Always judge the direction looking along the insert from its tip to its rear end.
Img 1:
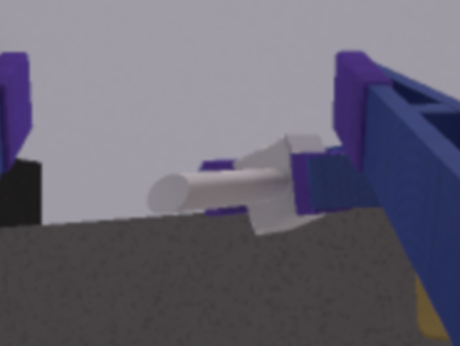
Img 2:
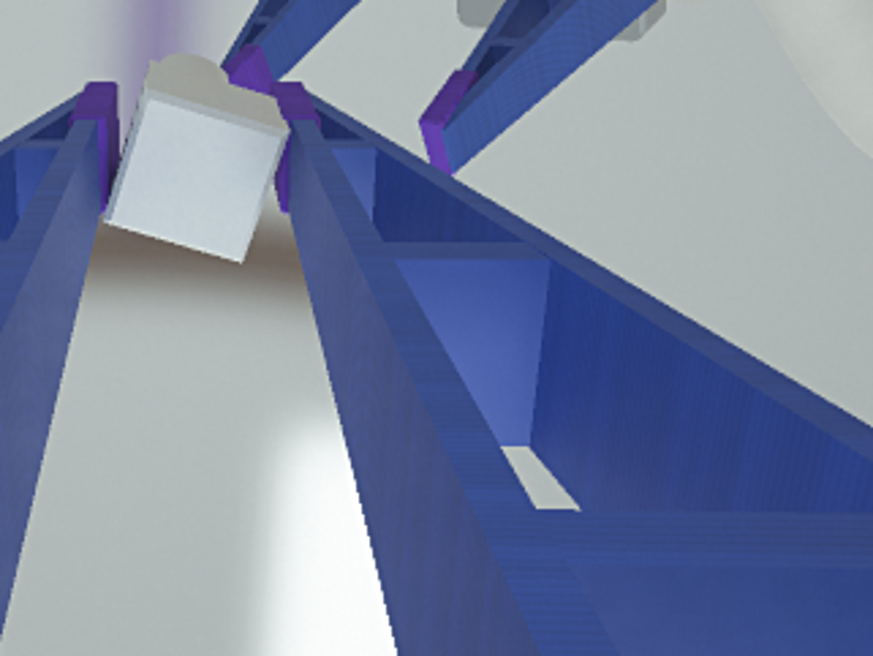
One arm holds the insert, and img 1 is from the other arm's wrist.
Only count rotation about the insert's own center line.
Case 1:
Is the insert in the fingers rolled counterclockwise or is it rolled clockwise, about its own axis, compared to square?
Counterclockwise
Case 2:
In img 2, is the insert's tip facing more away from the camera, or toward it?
Away
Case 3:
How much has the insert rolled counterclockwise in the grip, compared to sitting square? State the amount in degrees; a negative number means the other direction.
17.7
